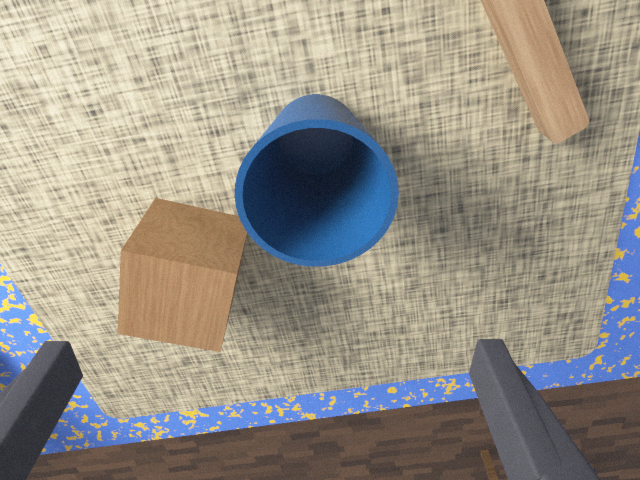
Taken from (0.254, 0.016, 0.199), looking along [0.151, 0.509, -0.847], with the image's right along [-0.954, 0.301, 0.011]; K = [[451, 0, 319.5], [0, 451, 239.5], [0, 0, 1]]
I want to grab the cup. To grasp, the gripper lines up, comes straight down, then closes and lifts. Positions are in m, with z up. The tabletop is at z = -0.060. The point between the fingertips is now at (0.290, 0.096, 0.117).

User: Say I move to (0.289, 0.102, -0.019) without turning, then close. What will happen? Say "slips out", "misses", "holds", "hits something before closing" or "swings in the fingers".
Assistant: holds
